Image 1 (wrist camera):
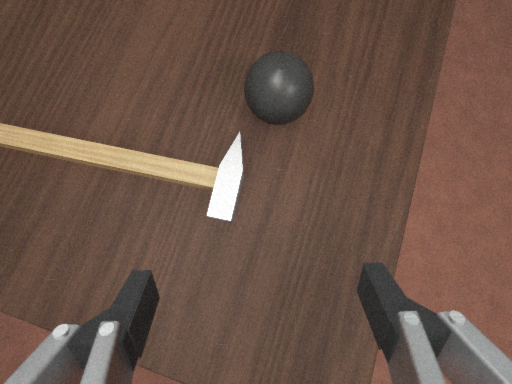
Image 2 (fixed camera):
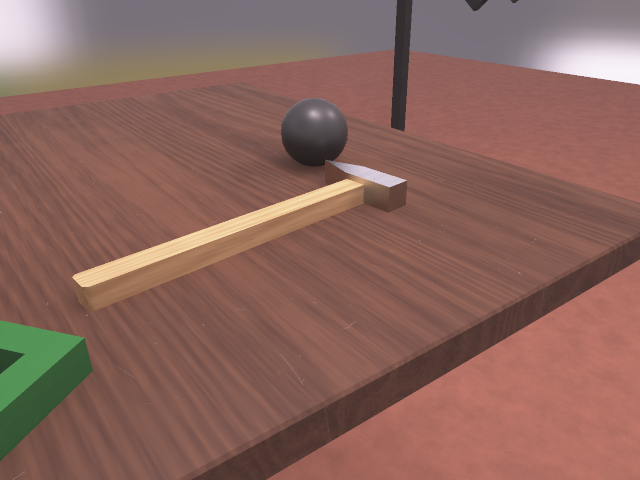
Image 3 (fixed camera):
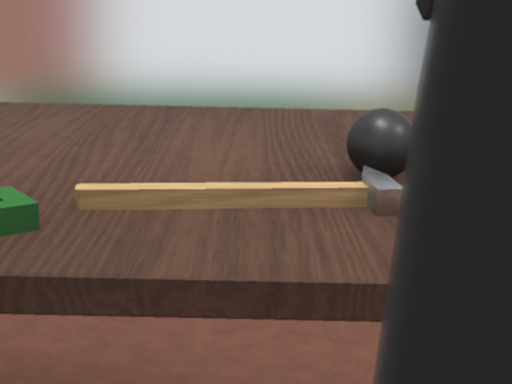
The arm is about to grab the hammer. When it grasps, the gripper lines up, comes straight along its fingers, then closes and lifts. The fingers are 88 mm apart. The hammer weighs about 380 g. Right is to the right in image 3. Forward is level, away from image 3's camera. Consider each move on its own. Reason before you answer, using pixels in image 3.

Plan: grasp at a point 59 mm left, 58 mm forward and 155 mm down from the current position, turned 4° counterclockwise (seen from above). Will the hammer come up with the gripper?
Open fingertips: [332, 194] and [418, 185]
Their height above the table: 17 mm
Way in: clear.
The fingers overlap it by 19 mm from their tips.
Width at the pads: 32 mm
Once gripped, the pads press on it head-on.
Weight: about 380 g
Center of mass: [355, 192]
The pads can hold that.
Answer: Yes.

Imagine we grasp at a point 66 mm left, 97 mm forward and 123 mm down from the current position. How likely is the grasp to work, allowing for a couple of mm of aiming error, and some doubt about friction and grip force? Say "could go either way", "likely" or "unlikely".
Open fingertips: [321, 148] and [407, 143]
Their height above the table: 49 mm
Way in: clear.
Between the pads: nothing. They close 26 mm to the side of it.
Answer: unlikely
